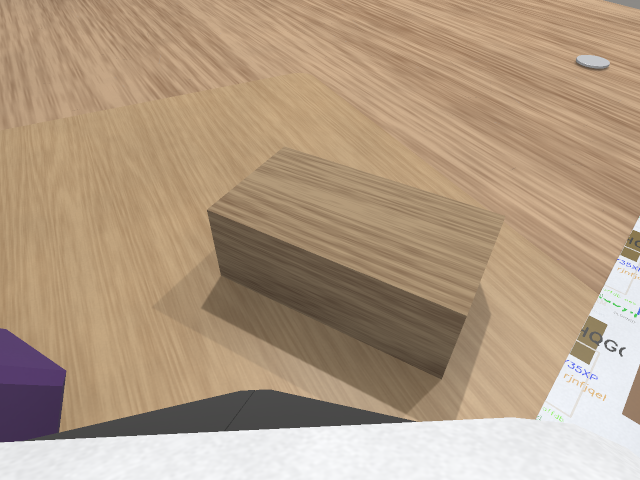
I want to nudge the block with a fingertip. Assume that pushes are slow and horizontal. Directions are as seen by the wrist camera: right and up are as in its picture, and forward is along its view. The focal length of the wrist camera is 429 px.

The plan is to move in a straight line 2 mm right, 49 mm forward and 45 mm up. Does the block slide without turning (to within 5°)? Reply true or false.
false
